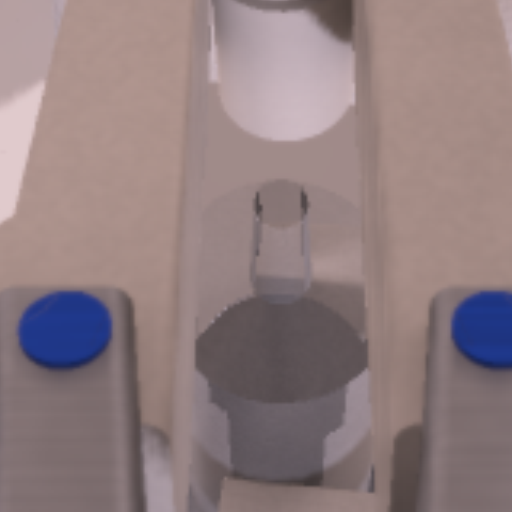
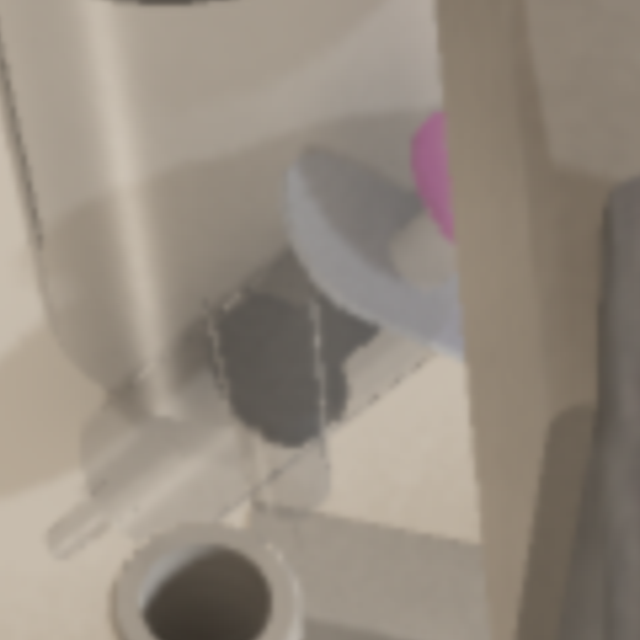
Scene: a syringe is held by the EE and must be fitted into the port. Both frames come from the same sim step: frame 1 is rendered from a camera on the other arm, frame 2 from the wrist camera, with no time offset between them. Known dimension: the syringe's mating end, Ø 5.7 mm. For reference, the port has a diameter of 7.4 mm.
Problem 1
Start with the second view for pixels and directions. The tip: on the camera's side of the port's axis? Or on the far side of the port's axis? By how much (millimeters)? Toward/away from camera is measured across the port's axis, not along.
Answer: far side, 0.4 mm

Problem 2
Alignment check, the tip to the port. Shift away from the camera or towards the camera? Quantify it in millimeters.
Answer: towards, 0.4 mm

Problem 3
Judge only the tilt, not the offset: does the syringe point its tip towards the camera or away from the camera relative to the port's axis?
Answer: towards

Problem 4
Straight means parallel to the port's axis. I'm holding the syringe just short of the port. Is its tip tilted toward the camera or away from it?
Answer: Toward the camera.

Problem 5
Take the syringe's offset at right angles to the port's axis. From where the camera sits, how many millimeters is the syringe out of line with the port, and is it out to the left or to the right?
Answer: 4.2 mm, to the right

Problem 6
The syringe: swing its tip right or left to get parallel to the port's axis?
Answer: left

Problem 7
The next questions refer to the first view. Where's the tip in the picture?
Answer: (281, 203)

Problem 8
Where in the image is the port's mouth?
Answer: (286, 88)

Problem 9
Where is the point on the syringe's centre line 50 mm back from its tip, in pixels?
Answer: (279, 399)

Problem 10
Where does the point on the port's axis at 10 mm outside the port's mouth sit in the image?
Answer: (288, 159)

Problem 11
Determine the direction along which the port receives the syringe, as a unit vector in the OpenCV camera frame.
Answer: [-0.02, -0.66, -0.75]

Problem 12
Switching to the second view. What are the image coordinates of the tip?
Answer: (289, 485)

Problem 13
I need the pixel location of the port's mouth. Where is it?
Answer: (205, 601)

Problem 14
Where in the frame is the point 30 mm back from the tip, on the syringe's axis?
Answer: (227, 83)

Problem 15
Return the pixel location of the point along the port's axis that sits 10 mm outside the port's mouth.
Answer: (211, 492)

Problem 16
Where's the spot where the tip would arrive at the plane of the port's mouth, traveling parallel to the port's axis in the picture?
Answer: (281, 599)

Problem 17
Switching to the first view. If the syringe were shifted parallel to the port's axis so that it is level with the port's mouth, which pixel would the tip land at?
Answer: (278, 131)

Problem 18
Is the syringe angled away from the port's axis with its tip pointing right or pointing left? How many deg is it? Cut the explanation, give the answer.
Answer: right, 1 degree

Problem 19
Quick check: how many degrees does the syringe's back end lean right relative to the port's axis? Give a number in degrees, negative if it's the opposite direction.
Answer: -1

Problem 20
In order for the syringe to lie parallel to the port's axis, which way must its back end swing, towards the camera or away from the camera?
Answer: towards

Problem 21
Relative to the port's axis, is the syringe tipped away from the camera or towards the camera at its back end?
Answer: away
